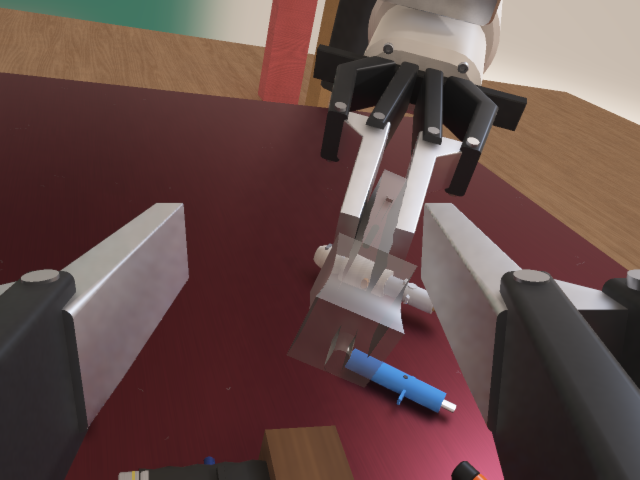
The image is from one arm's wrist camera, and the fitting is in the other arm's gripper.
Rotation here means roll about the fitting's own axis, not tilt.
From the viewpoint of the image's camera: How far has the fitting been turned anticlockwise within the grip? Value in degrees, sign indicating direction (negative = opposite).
-10

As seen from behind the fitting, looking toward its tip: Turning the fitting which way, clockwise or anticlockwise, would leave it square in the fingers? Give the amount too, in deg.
Clockwise, 10°

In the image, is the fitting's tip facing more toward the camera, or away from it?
Toward

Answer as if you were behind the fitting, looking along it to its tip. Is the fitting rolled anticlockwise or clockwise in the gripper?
Anticlockwise
